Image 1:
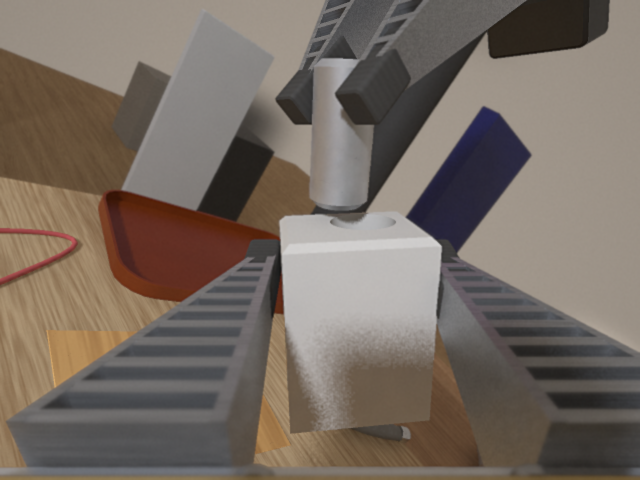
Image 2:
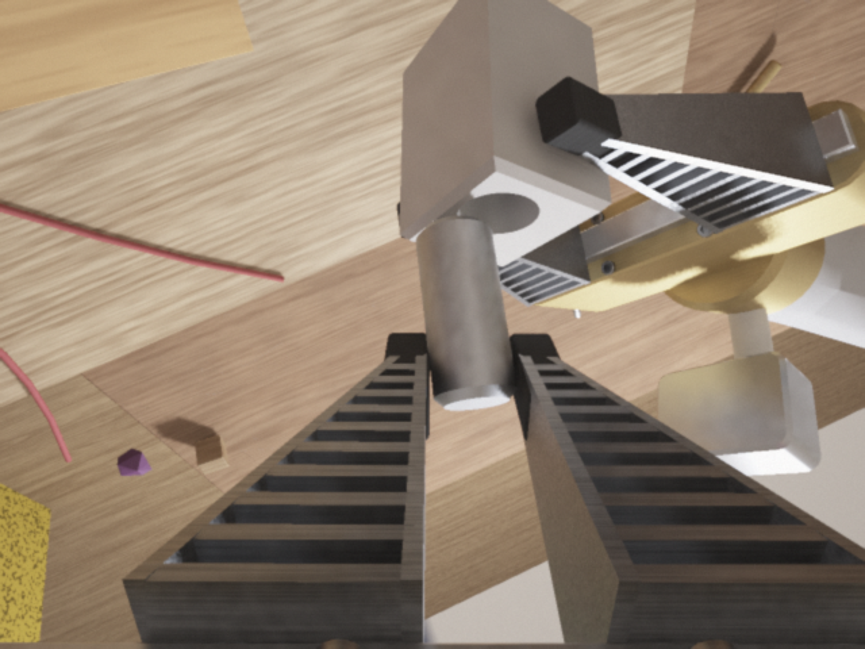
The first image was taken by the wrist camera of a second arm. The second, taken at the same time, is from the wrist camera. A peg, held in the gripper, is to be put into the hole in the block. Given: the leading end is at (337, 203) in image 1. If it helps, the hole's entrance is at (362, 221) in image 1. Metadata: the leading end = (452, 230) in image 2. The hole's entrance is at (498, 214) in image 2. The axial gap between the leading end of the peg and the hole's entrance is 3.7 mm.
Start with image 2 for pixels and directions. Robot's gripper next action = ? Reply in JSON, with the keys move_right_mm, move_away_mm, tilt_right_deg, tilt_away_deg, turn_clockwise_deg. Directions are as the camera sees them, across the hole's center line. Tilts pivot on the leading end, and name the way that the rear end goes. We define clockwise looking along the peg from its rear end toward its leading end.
{"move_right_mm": 10.4, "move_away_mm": 0.4, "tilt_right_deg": -6, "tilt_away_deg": -1, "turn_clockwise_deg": 0}
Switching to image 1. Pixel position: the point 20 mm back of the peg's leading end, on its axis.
(342, 136)
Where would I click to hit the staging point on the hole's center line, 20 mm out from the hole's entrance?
(363, 150)
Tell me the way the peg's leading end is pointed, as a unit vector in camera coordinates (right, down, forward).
[-0.05, 0.93, 0.37]
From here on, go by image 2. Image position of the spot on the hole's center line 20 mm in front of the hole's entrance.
(501, 296)
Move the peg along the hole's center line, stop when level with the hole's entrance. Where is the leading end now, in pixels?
(452, 215)
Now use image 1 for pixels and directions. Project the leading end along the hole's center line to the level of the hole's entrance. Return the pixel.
(337, 215)
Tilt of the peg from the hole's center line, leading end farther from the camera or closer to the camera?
farther
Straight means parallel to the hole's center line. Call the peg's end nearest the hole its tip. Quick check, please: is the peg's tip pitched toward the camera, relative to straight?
No
